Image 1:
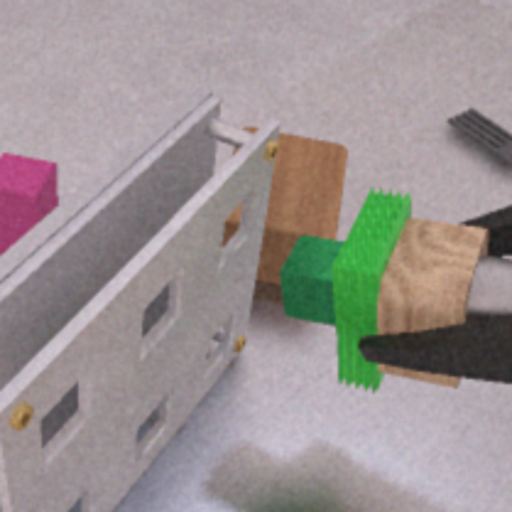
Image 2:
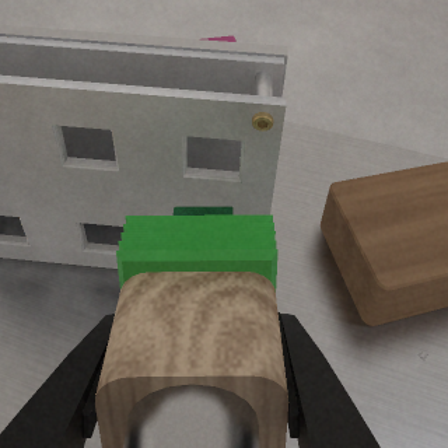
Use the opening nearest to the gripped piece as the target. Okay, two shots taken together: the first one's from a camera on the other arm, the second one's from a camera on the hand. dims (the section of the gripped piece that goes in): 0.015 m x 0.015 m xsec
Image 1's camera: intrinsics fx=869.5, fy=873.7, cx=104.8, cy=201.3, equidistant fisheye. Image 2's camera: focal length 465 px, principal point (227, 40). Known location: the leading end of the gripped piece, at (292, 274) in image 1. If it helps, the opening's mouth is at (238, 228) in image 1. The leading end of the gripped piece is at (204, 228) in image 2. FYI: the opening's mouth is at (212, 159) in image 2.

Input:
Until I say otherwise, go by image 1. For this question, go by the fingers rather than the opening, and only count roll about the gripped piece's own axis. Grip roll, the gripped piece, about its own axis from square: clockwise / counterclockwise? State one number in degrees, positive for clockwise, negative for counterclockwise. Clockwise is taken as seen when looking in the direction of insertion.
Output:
0
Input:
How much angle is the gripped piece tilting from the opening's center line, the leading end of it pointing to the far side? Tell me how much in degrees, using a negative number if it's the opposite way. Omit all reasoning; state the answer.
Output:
+6
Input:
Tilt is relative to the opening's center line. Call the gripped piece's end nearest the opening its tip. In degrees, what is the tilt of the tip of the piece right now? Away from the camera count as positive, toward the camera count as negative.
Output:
+6°
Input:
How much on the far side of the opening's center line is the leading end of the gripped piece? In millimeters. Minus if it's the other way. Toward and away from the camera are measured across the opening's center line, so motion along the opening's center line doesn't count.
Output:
+4.7
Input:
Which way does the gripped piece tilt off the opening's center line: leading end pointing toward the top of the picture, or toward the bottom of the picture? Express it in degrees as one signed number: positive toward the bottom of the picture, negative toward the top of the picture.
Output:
+13
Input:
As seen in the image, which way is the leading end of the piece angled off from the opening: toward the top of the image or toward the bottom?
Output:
bottom
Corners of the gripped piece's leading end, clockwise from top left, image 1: (300, 236), (304, 278), (284, 313), (279, 271)
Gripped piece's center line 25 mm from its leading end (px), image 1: (385, 292)
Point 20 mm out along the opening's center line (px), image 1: (307, 258)
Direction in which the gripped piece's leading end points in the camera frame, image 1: [-0.84, -0.14, 0.53]
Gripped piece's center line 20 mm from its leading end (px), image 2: (200, 295)
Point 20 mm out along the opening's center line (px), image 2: (204, 222)
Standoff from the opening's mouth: 17.0 mm
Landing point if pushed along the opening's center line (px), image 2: (211, 176)
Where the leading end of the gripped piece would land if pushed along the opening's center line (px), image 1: (234, 248)
